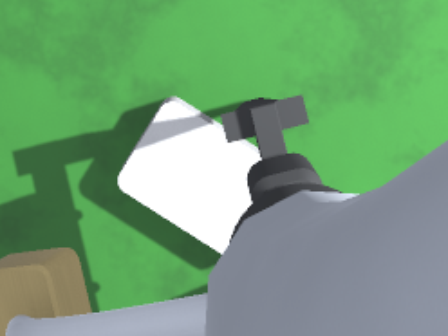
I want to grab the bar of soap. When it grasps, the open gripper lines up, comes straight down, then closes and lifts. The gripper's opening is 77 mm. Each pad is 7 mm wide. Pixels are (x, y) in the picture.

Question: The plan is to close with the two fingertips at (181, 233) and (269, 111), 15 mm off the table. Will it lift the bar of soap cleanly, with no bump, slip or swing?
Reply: Yes
